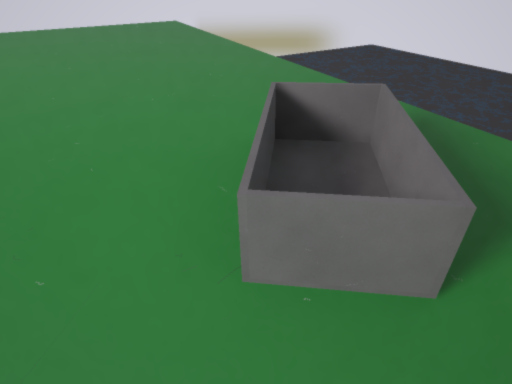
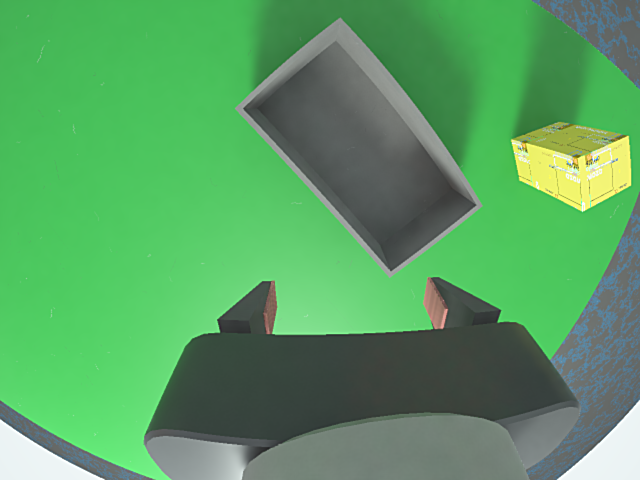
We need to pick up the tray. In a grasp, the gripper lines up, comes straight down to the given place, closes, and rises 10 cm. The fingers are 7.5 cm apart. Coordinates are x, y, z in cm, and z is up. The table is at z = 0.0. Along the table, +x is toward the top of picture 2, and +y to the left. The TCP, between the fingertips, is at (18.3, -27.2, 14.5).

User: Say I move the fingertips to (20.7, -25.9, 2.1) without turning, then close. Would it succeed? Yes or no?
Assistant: Yes

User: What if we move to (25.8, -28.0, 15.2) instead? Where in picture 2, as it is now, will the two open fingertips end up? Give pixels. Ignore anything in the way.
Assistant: (282, 139) and (466, 143)

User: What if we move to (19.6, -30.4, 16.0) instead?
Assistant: (342, 288) and (496, 281)

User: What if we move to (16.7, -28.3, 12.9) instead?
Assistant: (301, 302) and (430, 298)

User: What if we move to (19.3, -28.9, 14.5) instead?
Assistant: (308, 276) and (457, 272)

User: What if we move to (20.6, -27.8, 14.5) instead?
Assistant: (284, 253) and (441, 250)

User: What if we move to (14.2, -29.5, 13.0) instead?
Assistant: (321, 336) and (440, 330)

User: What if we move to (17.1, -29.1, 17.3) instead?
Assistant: (313, 351) and (471, 341)

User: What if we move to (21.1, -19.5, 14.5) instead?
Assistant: (127, 243) and (267, 241)
